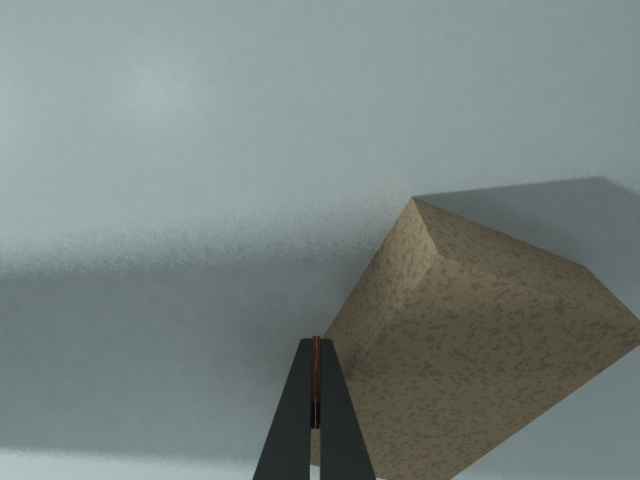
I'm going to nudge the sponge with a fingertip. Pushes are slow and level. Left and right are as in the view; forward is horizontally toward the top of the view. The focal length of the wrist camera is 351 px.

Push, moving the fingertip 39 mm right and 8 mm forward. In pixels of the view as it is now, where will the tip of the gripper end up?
(448, 330)

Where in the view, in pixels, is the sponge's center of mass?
(426, 368)

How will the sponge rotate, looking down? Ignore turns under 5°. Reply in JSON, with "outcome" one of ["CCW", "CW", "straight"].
{"outcome": "CW"}

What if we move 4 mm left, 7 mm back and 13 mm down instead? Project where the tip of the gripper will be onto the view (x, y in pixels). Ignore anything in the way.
(305, 330)

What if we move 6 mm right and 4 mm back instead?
(333, 357)
